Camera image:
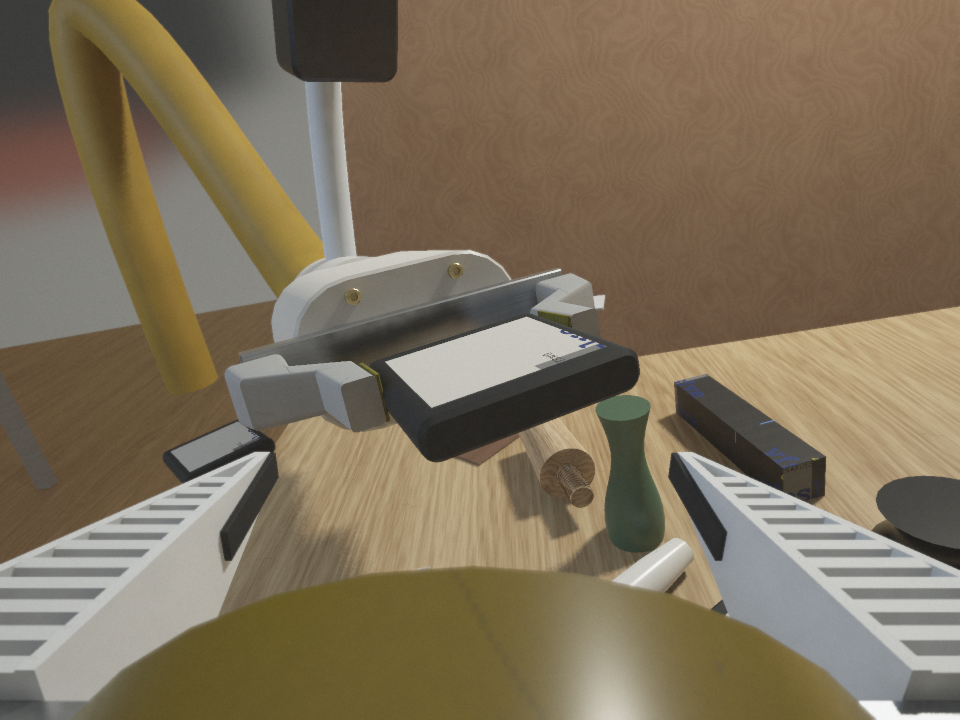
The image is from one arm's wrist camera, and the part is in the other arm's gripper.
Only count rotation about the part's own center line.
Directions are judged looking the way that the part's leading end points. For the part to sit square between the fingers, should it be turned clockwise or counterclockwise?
Counterclockwise
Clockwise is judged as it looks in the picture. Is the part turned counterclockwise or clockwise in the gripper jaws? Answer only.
Counterclockwise
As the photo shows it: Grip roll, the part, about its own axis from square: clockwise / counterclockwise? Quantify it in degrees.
Counterclockwise, 2.1°
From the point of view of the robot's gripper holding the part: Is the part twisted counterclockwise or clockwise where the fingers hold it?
Clockwise
